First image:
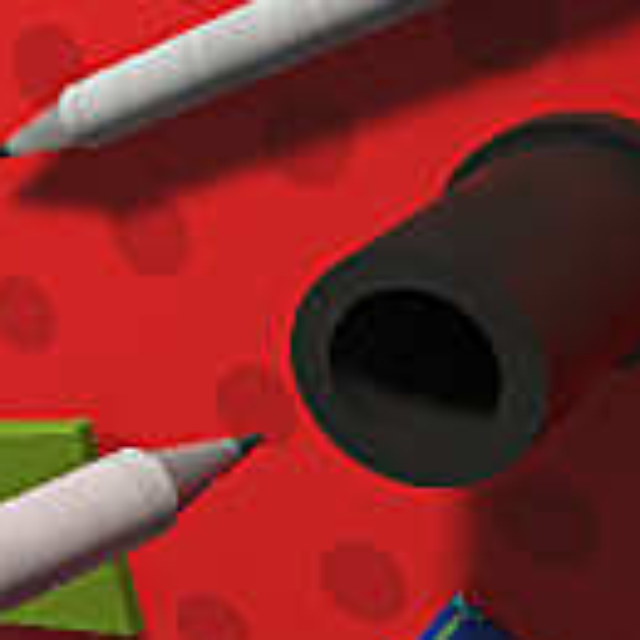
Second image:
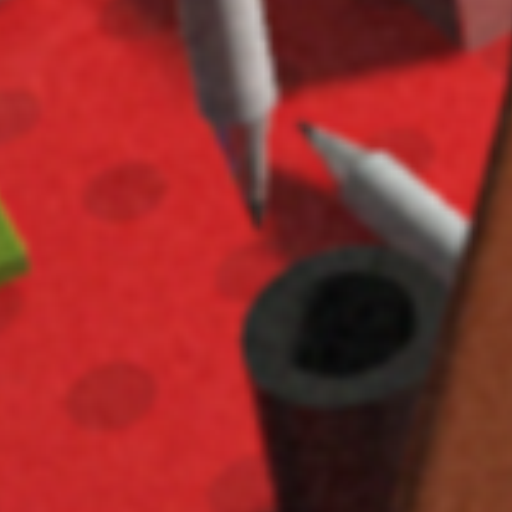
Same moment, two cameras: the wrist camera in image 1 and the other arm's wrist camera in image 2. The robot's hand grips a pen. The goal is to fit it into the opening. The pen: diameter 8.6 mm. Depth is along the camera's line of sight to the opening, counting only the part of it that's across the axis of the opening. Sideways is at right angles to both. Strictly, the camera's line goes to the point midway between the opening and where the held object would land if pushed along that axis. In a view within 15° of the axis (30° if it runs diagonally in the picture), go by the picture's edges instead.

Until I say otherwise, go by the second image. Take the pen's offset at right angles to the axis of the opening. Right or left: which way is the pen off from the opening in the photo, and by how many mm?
Left, 7 mm

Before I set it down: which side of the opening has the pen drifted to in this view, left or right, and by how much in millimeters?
Left, 7 millimeters

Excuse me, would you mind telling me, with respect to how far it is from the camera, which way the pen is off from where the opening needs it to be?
Too far from the camera

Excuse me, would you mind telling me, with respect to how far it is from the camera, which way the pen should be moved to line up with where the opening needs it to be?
Nearer the camera

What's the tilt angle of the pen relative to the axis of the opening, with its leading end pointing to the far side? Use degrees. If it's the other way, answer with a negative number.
-10

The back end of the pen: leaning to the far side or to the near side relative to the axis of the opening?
far side
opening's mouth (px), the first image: [411, 370]
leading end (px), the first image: [259, 437]
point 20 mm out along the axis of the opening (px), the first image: [305, 454]
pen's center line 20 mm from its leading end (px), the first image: [112, 506]
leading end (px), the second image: [257, 227]
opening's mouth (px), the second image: [346, 323]
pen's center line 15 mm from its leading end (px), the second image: [237, 114]
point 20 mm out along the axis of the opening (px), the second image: [321, 192]
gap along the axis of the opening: 6 mm
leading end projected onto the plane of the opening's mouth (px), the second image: [266, 267]
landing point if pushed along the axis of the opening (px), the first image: [291, 413]
